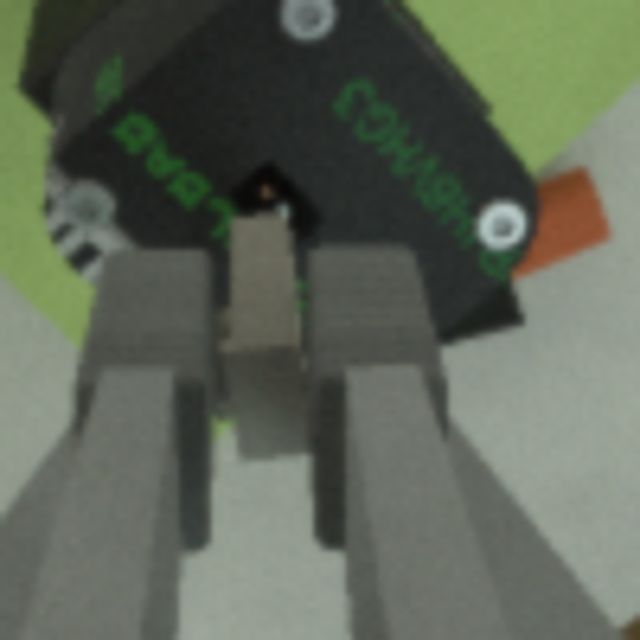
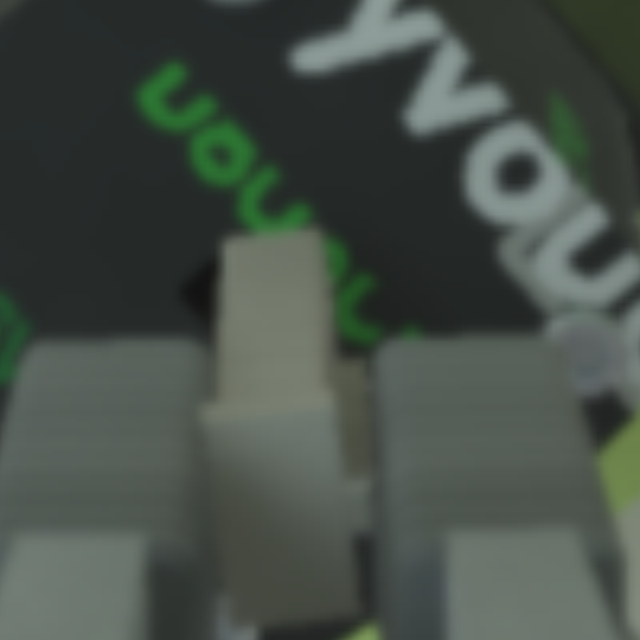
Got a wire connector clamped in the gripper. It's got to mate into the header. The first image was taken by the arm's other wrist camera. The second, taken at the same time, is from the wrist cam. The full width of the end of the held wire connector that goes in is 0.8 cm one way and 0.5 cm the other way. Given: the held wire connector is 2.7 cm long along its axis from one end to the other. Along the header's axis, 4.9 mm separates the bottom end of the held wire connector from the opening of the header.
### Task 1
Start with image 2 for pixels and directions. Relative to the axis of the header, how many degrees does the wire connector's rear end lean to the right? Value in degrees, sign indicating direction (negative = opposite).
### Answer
5

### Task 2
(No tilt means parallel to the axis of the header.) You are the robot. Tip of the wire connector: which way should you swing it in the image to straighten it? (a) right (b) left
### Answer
a

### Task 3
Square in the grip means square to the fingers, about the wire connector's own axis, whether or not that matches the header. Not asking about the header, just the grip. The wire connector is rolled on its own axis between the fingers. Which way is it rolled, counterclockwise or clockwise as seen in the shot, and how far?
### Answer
Counterclockwise, 7°

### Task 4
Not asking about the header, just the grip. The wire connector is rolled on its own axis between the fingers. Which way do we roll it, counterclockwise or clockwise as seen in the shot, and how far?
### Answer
Clockwise, 7°

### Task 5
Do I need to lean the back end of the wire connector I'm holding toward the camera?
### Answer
No.

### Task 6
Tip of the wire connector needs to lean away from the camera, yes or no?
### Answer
No

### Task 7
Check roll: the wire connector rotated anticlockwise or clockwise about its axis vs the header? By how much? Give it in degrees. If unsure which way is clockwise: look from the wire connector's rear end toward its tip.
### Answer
34 deg clockwise

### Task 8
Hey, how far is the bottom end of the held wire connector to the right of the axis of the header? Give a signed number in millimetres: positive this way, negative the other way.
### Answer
0.9

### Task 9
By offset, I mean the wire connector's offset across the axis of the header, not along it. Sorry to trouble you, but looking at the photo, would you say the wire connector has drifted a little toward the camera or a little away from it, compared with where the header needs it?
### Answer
toward

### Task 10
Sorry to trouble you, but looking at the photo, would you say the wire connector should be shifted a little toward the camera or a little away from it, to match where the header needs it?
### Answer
away

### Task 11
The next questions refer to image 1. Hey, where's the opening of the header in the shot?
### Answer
[276, 207]

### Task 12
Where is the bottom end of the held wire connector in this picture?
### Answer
[264, 255]

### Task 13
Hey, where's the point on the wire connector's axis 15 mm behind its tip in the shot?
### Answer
[266, 331]

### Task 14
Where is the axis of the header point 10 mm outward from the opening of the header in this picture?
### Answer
[289, 250]

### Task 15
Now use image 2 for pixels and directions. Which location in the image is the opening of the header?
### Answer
[261, 318]

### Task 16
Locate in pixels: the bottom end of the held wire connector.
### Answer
[282, 305]

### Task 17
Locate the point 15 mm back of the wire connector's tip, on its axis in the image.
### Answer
[282, 413]

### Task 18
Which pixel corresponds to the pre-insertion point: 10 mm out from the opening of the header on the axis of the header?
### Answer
[240, 387]

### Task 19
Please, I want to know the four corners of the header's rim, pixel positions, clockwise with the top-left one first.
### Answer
[172, 291], [246, 230], [349, 345], [275, 403]

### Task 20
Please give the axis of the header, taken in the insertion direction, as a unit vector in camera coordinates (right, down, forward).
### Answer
[0.07, -0.26, 0.96]

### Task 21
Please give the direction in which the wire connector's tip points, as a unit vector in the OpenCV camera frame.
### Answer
[-0.02, -0.25, 0.97]

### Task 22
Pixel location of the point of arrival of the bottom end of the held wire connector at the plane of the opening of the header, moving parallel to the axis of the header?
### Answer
[291, 274]

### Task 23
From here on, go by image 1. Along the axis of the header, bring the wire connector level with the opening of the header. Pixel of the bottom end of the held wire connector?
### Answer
[259, 234]
